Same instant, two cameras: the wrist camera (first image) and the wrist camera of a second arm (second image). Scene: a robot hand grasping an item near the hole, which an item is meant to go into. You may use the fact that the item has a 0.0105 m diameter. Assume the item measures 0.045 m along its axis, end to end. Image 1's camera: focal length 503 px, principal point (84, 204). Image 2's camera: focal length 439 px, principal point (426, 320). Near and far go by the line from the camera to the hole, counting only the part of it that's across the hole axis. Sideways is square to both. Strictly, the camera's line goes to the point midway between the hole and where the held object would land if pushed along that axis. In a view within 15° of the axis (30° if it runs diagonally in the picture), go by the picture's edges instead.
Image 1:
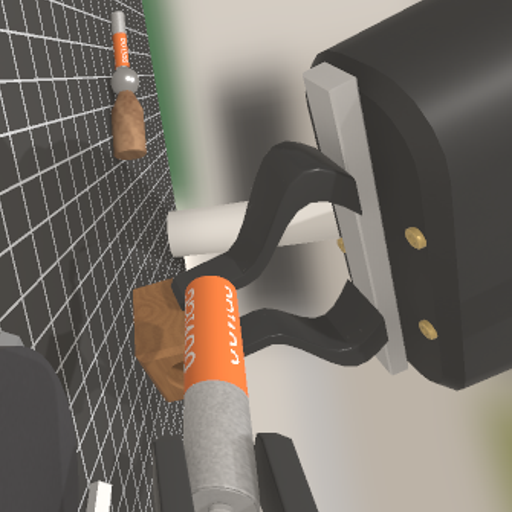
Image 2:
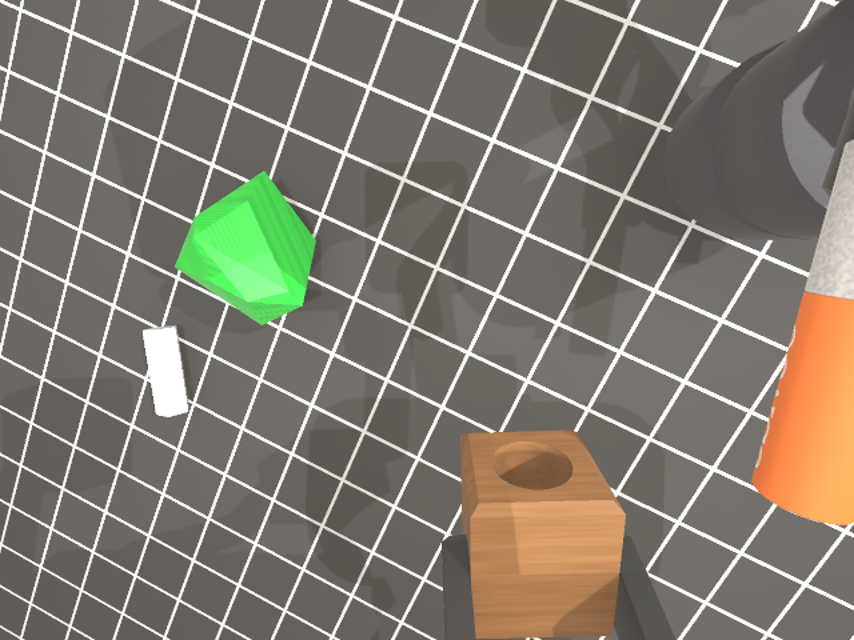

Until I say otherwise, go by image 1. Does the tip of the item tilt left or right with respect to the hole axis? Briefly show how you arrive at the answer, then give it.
Tip at (210, 293)
30 mm back along its center line: (216, 419)
If it were straight, that would be at (238, 430)
The difference has a component of 19.8 px left
At about 6.31 px/mm, that's 19.8 / 6.31 = 3.1 mm
Its rear end leans asin(3.1 / 30) = 6° that way, so its tip points right
Answer: right

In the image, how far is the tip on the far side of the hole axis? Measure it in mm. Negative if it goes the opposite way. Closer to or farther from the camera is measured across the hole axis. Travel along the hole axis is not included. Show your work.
Image 1: tip at (210, 293), hole at (192, 375)
Image 2: tip at (800, 499), hole at (531, 463)
Let g be the gap along the axis, d the offset away from image 1's camera, and s the offset to the right in image 1
s ≈ 7.2 mm
In image 1 it looks -16.0 mm out along the axis: 0.83 g + 0.55 d - 0.02 s = -16.0
In image 2 it looks 33.9 mm across the axis (right is positive): -1.0 d + 0.02 s = 33.9
Solving: g = 3.3 mm, d = -33.8 mm
Answer: -33.8

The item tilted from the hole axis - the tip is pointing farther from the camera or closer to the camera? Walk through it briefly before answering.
Tip at (210, 293)
30 mm back along its center line: (216, 419)
If it were straight, that would be at (238, 430)
The difference has a component of 10.7 px closer to the camera
At about 3.25 px/mm, that's 10.7 / 3.25 = 3.3 mm
Its rear end leans asin(3.3 / 30) = 6° that way, so its tip points farther from the camera
Answer: farther

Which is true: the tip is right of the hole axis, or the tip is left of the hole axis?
right
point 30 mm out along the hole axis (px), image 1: (209, 500)
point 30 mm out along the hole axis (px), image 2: (537, 284)
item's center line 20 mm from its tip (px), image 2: (846, 351)
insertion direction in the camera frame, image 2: [0.04, 0.96, 0.29]
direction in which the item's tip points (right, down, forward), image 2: [-0.09, 0.97, 0.21]
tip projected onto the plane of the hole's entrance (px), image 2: (794, 521)
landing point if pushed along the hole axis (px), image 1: (208, 281)
